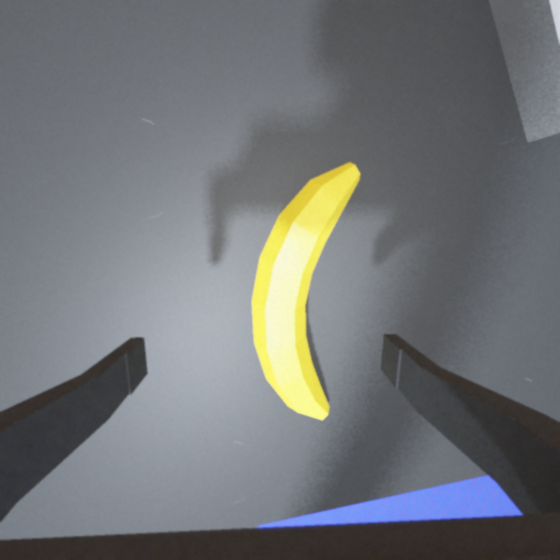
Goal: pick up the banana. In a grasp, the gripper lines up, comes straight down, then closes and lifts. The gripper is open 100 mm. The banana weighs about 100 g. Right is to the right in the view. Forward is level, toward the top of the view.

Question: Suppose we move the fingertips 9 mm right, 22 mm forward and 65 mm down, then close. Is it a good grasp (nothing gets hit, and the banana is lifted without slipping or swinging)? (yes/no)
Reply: yes
